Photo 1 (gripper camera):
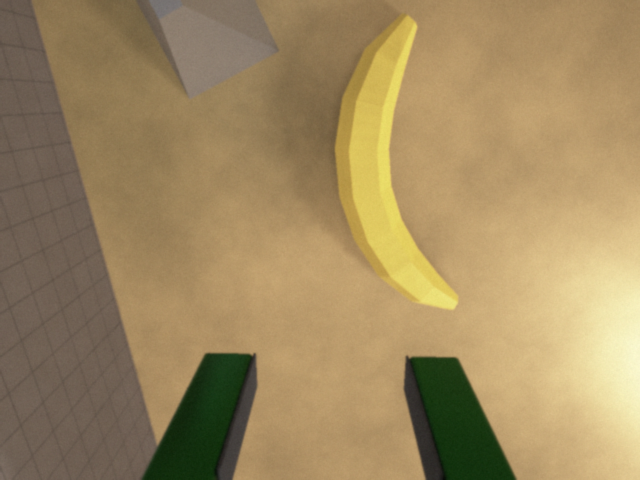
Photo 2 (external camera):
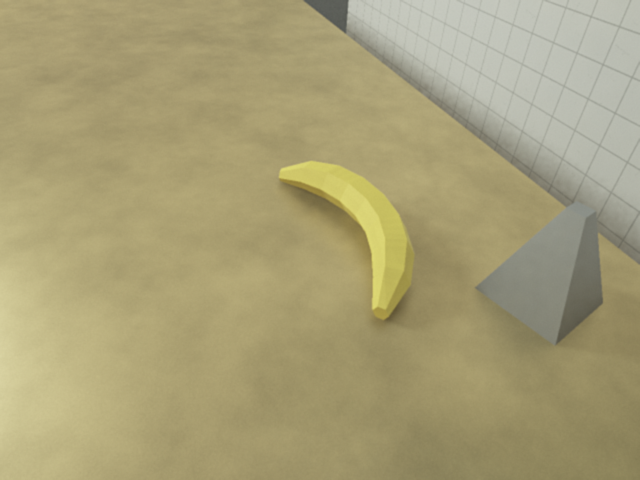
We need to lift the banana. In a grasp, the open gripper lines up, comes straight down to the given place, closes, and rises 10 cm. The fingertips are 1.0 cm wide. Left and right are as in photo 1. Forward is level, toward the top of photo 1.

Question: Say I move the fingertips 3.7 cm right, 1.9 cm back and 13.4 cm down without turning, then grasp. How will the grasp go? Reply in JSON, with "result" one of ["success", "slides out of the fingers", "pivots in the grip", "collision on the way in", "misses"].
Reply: {"result": "slides out of the fingers"}

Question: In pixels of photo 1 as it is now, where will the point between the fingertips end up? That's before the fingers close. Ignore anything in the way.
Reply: (399, 264)
